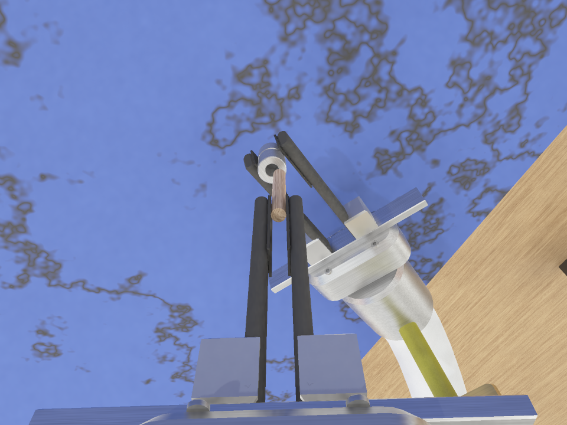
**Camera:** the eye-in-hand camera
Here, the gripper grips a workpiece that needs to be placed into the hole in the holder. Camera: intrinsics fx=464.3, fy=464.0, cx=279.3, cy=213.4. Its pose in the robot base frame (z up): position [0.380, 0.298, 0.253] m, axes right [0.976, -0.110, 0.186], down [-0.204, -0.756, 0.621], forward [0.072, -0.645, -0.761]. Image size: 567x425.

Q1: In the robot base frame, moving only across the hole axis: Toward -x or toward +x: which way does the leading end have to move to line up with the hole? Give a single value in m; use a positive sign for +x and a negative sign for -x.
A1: -0.003

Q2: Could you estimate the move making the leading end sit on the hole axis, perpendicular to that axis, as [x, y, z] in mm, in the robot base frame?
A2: [-3.3, -0.1, -0.4]

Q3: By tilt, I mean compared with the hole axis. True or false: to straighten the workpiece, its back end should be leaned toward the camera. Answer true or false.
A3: false

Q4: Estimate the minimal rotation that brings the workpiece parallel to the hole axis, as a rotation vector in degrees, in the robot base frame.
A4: [3, 2, 0]

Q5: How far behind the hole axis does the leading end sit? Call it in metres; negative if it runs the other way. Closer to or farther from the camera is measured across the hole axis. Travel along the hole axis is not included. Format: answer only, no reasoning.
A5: 0.000

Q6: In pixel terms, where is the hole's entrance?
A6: [272, 170]

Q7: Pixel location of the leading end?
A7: [279, 174]

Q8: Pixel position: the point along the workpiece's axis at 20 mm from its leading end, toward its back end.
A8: [279, 189]

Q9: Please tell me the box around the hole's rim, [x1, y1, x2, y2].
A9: [265, 163, 278, 176]

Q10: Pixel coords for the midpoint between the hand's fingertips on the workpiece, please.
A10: [278, 207]

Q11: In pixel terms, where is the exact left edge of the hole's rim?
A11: [265, 170]

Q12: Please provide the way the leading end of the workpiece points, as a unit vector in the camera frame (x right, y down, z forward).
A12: [0.01, -0.40, 0.92]

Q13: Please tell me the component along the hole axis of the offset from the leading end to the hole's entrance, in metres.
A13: 0.007

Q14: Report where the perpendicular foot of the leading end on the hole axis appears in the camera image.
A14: [272, 175]

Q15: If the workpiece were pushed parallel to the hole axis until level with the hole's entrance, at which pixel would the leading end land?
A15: [279, 169]

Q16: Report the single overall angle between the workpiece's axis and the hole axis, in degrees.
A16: 3
